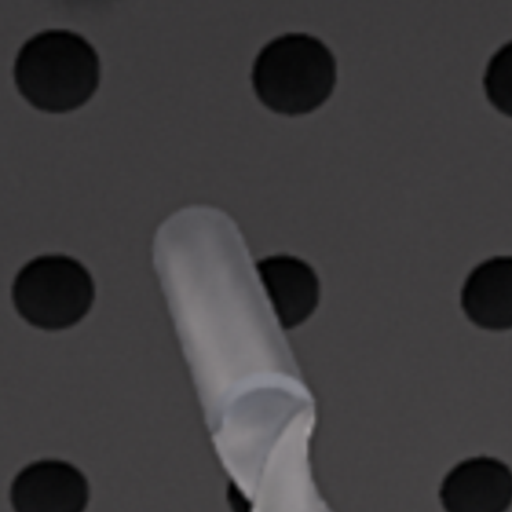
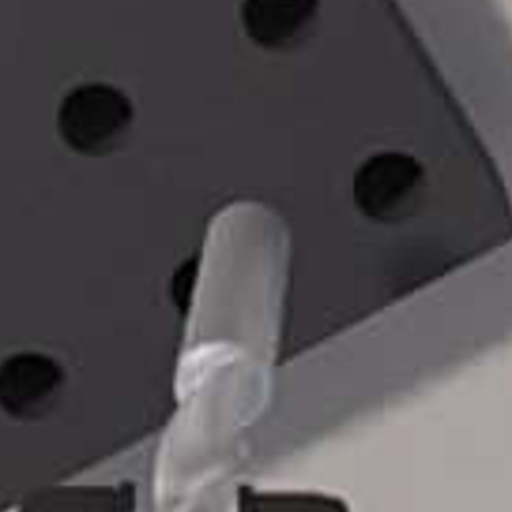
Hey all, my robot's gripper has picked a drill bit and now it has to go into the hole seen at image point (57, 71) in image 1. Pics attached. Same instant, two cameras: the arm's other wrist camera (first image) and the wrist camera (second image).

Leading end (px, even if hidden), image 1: (195, 243)
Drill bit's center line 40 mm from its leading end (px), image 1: (277, 459)
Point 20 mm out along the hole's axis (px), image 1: (65, 134)
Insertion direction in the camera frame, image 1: [-0.09, -0.40, 0.91]
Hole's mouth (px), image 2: (390, 188)
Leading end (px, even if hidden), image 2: (249, 237)
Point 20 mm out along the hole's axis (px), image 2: (405, 260)
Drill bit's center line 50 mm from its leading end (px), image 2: (207, 479)
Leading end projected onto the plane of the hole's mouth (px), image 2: (247, 165)
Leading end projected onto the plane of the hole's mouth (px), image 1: (176, 172)

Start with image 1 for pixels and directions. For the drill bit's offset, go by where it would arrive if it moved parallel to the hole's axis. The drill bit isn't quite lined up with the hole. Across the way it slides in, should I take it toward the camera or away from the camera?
toward

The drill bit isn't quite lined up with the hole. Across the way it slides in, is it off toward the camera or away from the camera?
away

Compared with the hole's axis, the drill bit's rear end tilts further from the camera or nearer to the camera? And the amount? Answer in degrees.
Further, 4 degrees

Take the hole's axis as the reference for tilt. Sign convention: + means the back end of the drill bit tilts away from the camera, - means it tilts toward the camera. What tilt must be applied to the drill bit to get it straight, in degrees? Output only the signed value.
-4

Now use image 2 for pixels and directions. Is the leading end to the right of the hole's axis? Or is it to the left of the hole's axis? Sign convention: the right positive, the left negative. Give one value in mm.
-15.7

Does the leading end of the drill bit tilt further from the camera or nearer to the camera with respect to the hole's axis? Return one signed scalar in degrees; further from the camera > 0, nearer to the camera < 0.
1

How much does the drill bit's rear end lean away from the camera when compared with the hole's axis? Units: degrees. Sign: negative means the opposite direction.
-1
